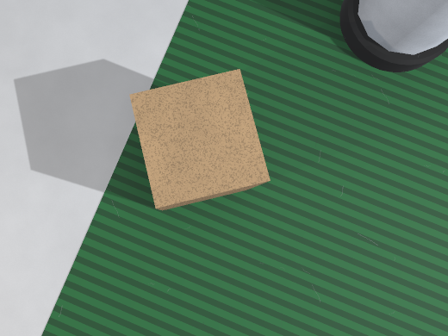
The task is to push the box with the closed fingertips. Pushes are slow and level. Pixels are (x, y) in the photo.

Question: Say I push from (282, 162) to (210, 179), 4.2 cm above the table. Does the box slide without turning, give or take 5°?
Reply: No
